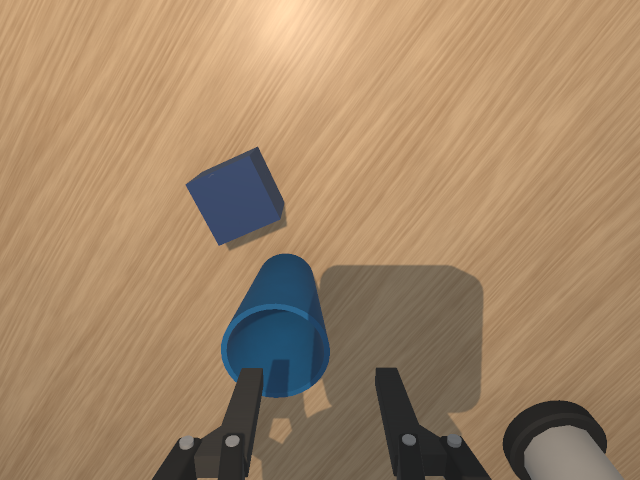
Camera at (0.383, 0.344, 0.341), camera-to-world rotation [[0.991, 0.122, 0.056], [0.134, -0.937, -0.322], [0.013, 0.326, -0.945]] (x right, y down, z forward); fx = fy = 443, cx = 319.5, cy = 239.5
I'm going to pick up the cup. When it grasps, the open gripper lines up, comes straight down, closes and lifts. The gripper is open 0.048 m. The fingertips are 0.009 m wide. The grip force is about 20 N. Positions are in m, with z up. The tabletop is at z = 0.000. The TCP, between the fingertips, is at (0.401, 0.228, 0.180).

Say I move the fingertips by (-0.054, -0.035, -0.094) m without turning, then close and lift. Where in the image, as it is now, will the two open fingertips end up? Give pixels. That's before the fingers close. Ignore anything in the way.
(191, 324) and (265, 324)

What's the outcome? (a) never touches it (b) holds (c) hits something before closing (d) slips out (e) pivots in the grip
b
